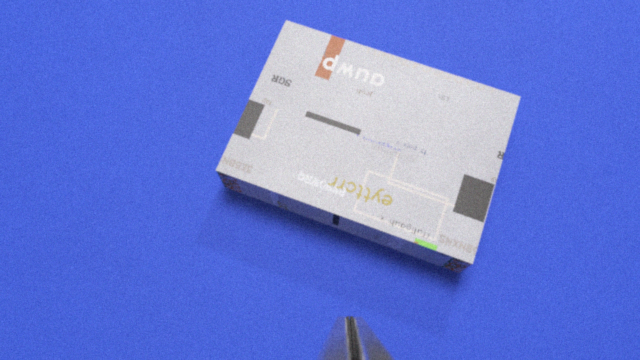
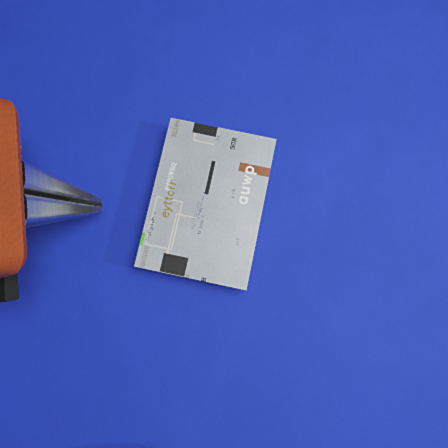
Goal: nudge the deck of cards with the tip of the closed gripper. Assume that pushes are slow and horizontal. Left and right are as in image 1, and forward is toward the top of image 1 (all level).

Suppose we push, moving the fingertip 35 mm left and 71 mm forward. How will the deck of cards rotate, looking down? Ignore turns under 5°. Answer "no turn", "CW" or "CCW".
CW
